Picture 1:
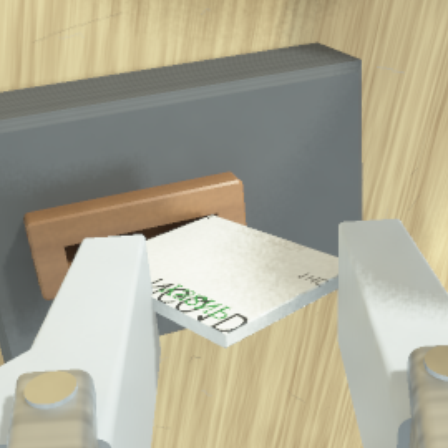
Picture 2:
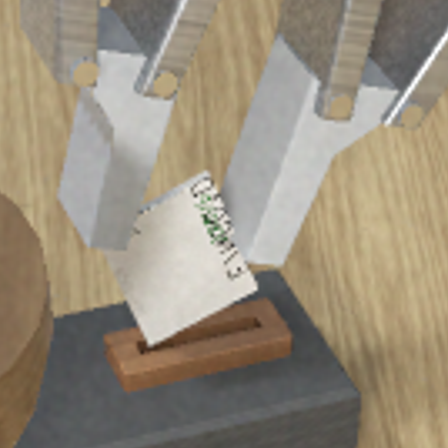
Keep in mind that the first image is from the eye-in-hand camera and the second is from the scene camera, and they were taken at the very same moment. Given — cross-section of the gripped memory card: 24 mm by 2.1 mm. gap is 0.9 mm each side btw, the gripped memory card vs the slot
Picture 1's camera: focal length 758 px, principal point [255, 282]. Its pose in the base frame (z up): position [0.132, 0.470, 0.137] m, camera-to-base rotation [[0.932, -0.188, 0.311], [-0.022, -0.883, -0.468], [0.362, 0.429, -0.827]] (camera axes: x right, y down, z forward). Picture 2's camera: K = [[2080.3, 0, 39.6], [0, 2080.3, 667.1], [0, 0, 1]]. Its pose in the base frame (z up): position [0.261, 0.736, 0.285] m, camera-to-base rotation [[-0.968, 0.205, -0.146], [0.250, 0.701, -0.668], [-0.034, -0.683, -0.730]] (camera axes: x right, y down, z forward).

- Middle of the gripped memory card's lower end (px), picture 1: [153, 243]
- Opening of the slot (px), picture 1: [145, 240]
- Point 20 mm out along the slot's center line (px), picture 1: [178, 293]
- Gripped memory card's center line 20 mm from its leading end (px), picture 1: [236, 278]
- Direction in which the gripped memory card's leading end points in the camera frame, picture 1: [-0.67, -0.27, 0.69]
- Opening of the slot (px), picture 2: [198, 334]
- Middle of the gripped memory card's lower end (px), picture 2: [202, 315]
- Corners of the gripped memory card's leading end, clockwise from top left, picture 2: [146, 340], [254, 283], [258, 289], [150, 347]
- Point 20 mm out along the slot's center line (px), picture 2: [200, 252]
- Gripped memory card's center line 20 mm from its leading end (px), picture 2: [170, 247]
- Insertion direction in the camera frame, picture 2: [0.03, 0.68, 0.73]
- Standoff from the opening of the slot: 6 mm
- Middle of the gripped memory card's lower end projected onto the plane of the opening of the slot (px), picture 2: [201, 340]
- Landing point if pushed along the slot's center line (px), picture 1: [143, 229]
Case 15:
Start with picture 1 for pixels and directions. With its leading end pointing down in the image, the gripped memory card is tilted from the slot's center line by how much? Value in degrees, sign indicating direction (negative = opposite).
4
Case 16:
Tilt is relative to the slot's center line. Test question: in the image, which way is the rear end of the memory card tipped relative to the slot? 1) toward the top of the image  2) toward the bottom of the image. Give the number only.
1
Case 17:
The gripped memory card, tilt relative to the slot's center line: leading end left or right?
Left
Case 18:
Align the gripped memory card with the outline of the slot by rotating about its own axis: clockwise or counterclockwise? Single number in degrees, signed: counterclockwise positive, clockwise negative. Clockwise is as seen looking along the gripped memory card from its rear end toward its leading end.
1
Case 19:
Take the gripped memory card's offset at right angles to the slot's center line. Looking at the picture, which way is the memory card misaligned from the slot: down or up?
Up
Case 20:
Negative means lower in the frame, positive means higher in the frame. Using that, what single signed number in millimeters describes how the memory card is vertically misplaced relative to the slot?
+2 mm
